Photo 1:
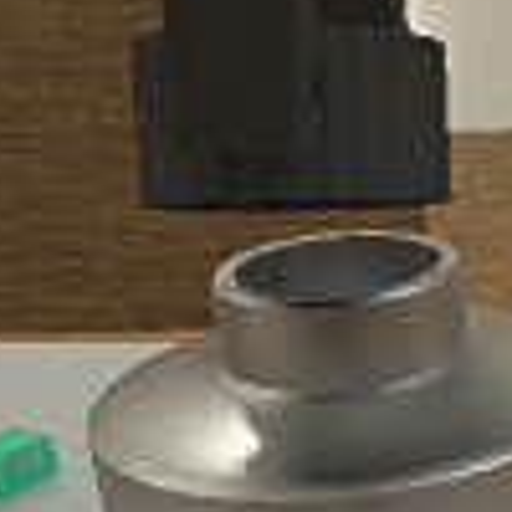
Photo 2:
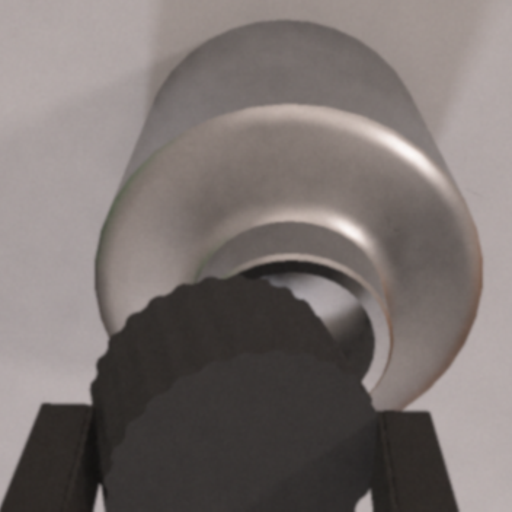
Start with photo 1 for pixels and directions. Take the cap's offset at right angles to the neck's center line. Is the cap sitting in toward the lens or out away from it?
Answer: in
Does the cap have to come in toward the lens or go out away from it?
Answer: out
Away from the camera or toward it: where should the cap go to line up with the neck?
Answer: Away from it
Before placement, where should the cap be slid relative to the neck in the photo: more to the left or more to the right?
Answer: It should be slid more to the right.
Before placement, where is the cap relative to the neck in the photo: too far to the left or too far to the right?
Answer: It's too far to the left.
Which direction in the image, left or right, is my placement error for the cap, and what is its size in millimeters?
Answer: Left, 4.7 mm
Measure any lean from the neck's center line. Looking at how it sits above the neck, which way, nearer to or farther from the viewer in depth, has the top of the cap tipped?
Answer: Away from the viewer
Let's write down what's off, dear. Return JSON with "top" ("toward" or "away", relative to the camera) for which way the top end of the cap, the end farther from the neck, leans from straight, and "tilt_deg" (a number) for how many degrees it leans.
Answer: {"top": "away", "tilt_deg": 16}
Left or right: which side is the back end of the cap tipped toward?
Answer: Right
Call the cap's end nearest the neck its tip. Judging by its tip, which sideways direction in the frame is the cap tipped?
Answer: Left
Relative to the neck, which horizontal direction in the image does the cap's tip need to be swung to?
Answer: Right
